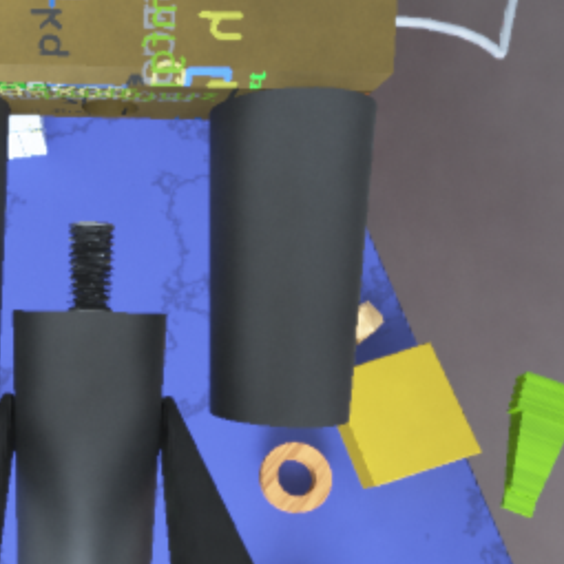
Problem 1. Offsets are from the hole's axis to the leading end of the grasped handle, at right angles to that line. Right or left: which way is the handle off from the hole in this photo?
It's off to the left.
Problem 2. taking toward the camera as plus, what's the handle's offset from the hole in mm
-2.6 mm
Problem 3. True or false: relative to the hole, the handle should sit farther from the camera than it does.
False
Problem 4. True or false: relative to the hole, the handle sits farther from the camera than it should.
True
